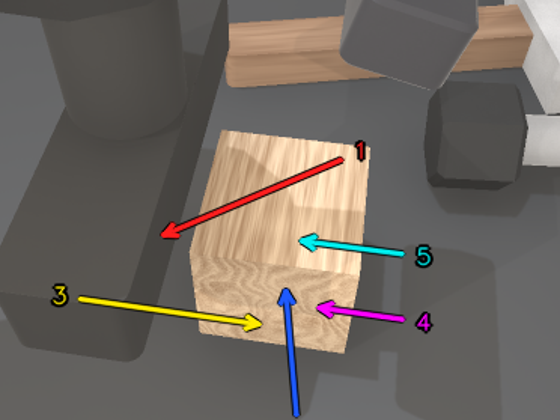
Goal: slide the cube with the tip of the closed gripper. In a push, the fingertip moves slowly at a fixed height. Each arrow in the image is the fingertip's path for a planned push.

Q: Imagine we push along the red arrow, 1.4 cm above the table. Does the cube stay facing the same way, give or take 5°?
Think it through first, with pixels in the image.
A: The push goes from (340, 159) to (164, 234).
In the image, it goes mostly left.
The center of mass is at (283, 242). Projected to the push's height, it's at (282, 263).
The push's line passes above the center of mass.
Pushing left, above the center of mass, turns it counterclockwise.
Answer: No
